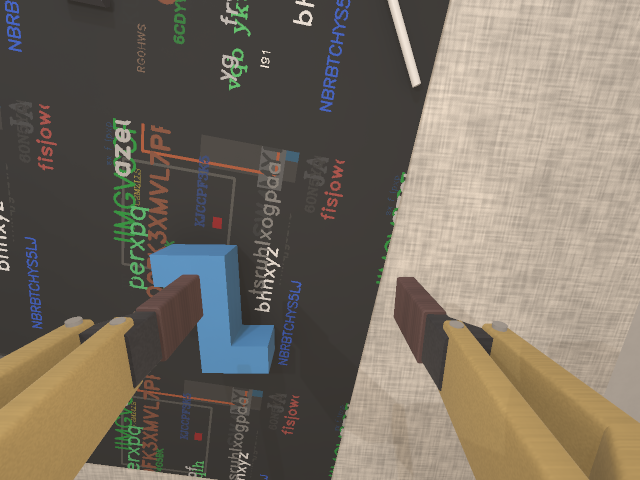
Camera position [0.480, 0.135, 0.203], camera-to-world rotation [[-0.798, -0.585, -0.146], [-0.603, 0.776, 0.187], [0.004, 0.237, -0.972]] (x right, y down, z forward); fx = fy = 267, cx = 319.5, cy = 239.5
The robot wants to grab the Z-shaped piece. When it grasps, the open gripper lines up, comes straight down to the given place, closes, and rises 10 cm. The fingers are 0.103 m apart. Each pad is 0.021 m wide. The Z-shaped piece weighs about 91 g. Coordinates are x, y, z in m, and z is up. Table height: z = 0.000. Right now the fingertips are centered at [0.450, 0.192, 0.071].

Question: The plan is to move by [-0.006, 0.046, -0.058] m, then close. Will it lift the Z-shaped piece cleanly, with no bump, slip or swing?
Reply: No

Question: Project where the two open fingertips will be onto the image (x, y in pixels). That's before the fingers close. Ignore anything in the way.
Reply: [209, 311] and [342, 312]
